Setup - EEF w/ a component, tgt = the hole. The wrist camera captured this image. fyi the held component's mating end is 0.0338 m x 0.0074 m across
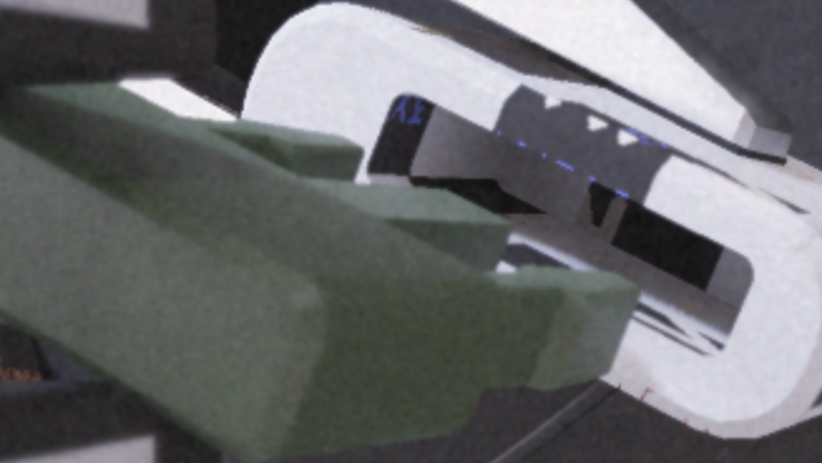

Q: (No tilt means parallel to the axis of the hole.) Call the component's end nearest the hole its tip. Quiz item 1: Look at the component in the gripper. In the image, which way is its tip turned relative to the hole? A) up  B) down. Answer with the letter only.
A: B
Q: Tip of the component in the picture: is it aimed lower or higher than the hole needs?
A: lower
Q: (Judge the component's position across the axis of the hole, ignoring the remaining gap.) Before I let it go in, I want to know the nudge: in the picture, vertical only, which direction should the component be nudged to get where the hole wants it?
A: Up
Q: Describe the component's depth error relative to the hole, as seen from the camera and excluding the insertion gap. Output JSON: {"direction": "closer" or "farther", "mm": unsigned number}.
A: {"direction": "farther", "mm": 4.0}
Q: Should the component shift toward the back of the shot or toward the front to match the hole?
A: Toward the front
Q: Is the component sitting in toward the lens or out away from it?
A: out
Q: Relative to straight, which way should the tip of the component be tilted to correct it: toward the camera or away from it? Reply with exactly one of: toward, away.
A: away
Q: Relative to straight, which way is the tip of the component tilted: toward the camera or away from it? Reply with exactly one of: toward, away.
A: toward
